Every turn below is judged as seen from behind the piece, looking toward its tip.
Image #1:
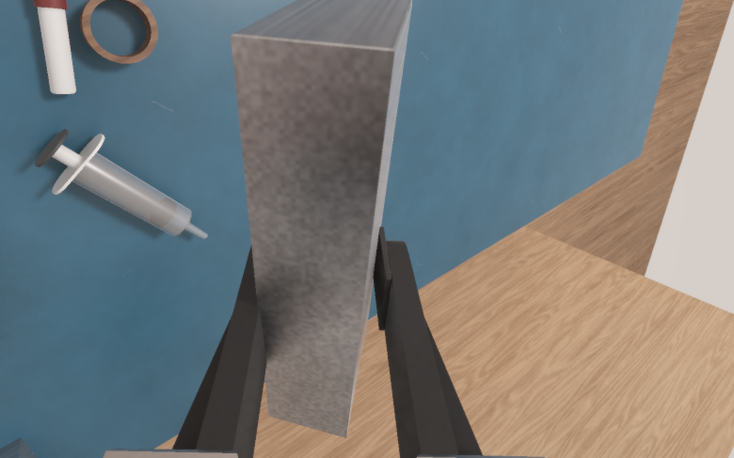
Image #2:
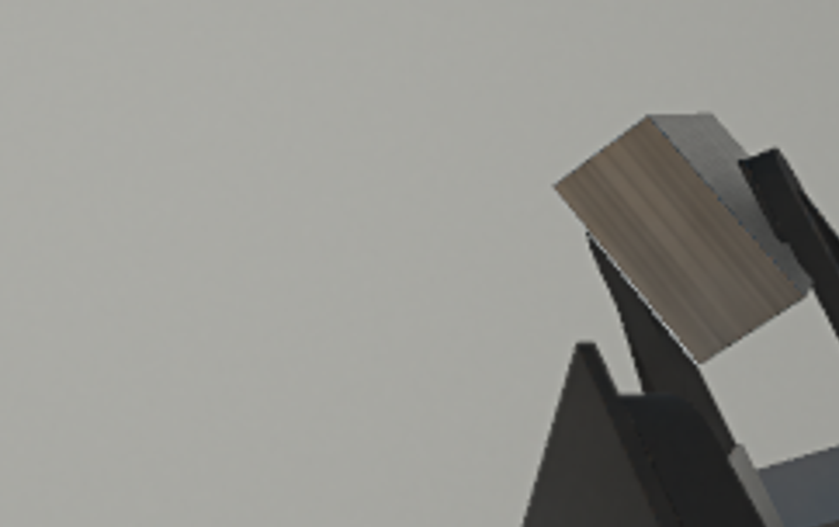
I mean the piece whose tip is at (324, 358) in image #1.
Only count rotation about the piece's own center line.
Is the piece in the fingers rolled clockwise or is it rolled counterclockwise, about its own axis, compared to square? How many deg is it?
13° clockwise
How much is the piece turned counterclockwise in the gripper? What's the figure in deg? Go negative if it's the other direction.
-13
